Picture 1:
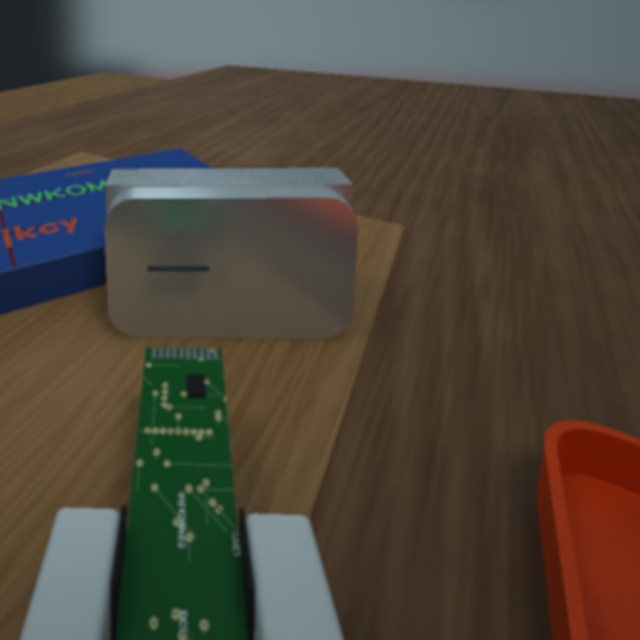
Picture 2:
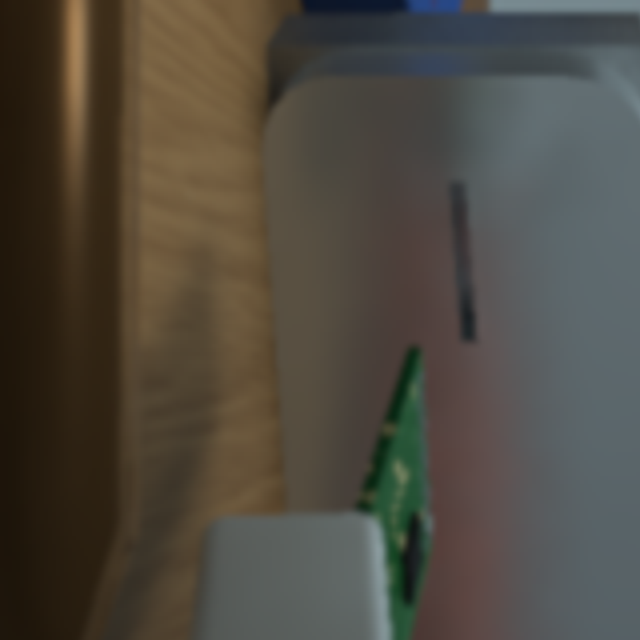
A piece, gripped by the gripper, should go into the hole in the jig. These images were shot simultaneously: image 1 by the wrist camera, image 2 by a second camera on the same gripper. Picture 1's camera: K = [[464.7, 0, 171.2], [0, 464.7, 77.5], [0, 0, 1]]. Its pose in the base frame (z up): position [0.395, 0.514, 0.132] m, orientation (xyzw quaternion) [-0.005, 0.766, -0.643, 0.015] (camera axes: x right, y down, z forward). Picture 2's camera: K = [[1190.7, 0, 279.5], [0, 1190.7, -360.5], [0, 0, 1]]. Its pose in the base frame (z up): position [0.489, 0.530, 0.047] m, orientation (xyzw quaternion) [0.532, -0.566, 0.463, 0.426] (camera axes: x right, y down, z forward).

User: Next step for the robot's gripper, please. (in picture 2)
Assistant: Swing the piece's tail end 5 degrees to the right, pivoting on its tip. Shift the piece 2.5 mm to the right and 2.6 mm nearer to the camera. Then slide it straight in.
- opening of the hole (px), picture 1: (178, 269)
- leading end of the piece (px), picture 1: (183, 349)
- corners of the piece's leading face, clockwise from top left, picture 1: (145, 346), (221, 348), (221, 352), (145, 350)
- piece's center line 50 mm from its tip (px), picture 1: (182, 559)
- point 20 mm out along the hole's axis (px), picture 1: (177, 303)
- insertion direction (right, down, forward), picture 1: [0.03, -0.17, 0.98]
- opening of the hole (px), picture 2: (463, 262)
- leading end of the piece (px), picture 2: (420, 443)
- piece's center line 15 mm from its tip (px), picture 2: (394, 536)
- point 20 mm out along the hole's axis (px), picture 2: (454, 341)
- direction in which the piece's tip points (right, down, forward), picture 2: [0.29, -0.01, 0.96]
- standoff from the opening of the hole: 37.1 mm
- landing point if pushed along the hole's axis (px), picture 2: (443, 275)
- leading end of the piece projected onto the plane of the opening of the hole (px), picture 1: (183, 276)
